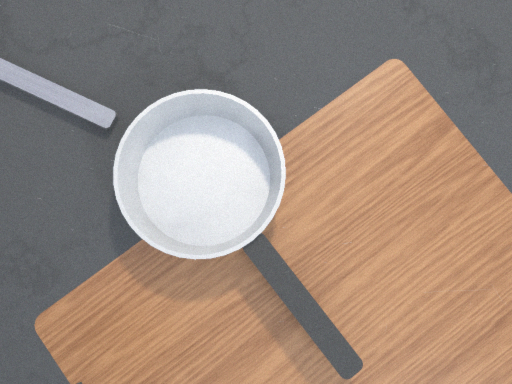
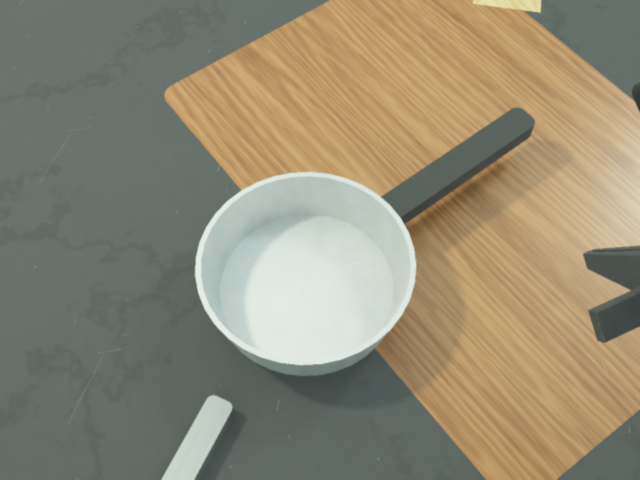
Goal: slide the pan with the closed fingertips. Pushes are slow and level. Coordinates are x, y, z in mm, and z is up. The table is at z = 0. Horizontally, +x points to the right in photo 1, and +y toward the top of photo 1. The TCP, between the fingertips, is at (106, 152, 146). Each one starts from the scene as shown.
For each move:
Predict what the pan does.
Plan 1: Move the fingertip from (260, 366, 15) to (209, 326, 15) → It slides along with almost no turn.
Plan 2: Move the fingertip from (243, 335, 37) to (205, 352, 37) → It slides, and turns counterclockwise by about 25° (seen from above).
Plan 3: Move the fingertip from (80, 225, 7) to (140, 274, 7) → It slides along with almost no turn.
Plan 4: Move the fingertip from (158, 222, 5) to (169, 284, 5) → It slides along with almost no turn.
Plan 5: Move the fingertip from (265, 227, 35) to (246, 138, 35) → It slides, and turns clockwise by about 20° (seen from above).
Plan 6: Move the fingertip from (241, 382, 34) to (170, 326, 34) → It slides, and turns counterclockwise by about 20° (seen from above).
